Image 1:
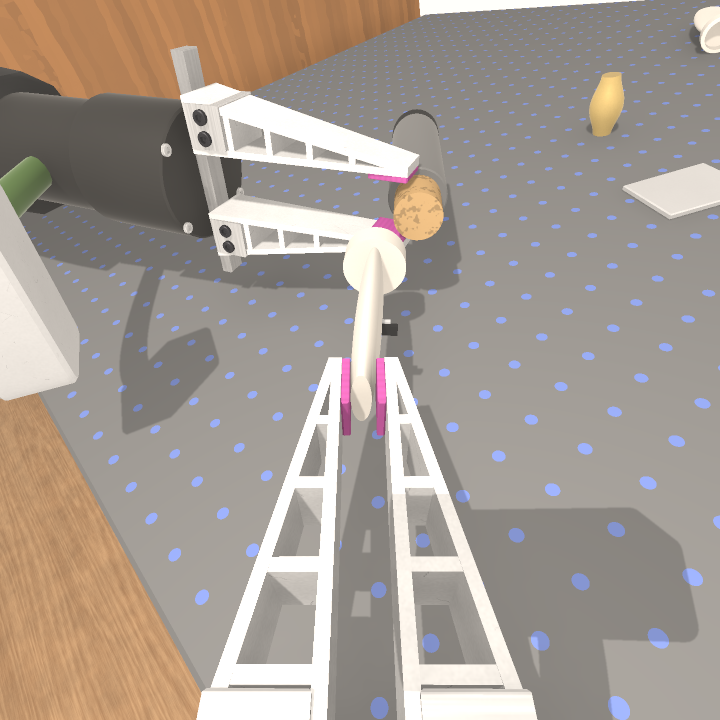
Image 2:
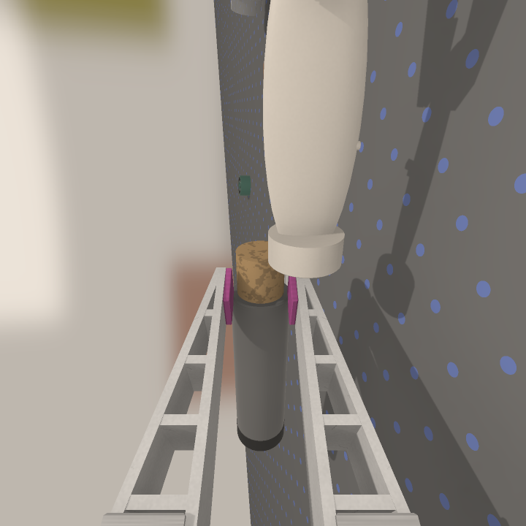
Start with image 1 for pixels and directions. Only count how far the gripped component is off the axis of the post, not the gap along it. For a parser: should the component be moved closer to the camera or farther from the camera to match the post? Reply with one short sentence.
It should be moved closer to the camera.

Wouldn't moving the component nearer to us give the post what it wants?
Yes

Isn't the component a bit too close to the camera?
No

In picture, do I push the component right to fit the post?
Yes

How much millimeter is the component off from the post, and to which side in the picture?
16.3 mm to the left
